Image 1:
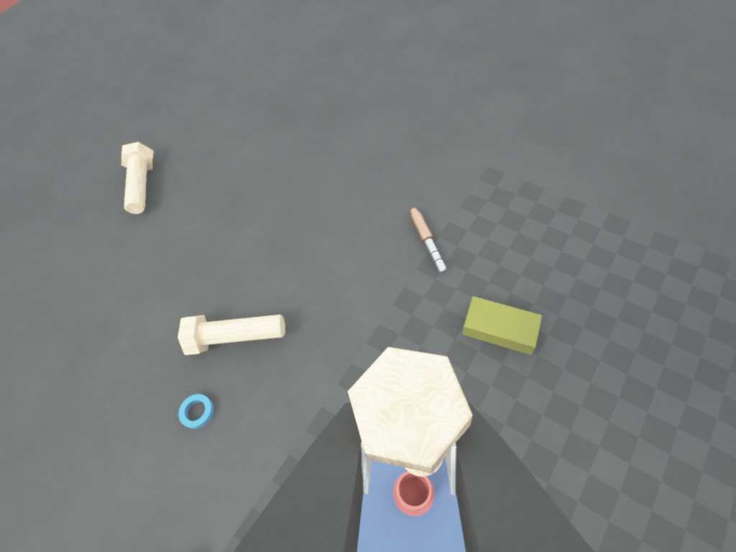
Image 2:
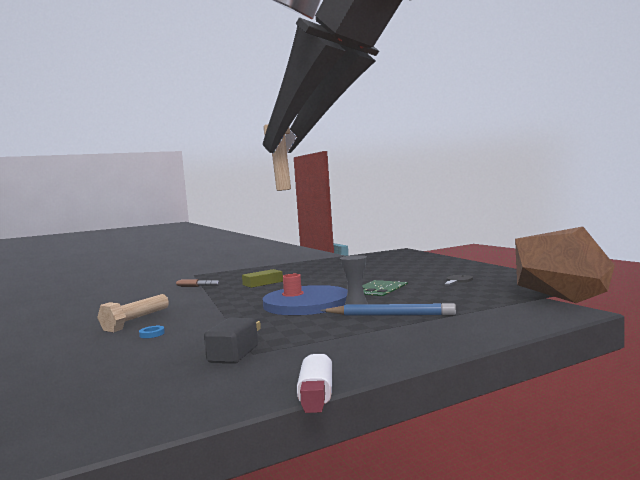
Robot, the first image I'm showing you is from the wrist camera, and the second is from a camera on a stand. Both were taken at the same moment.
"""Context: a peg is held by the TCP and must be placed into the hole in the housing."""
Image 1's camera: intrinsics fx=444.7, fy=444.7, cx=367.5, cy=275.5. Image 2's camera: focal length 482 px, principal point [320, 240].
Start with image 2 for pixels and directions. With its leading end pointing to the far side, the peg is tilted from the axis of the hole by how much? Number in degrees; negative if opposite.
3
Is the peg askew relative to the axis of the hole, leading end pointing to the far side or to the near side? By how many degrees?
3 deg to the far side
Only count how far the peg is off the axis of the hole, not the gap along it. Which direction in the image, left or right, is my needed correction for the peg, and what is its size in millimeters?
Right, 1.1 mm
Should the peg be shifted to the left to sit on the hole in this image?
No
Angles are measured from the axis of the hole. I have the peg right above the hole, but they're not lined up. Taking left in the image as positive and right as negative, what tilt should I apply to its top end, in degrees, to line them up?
-2°
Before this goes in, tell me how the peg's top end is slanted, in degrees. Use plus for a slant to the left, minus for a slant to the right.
+2°
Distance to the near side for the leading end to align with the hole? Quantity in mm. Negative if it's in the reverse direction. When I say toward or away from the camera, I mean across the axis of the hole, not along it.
3.9
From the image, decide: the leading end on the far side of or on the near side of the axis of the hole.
Far side
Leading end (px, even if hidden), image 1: [421, 453]
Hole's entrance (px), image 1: [413, 489]
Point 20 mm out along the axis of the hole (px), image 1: [414, 485]
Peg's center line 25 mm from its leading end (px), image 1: [417, 438]
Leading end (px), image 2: [283, 190]
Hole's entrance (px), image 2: [291, 275]
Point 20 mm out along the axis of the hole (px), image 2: [290, 256]
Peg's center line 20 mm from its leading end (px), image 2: [281, 170]
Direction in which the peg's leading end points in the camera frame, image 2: [0.11, 0.98, 0.17]
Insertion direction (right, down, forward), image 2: [0.07, 0.99, 0.12]
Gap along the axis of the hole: 88.6 mm
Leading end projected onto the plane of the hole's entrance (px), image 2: [290, 274]
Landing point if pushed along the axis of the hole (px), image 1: [417, 482]
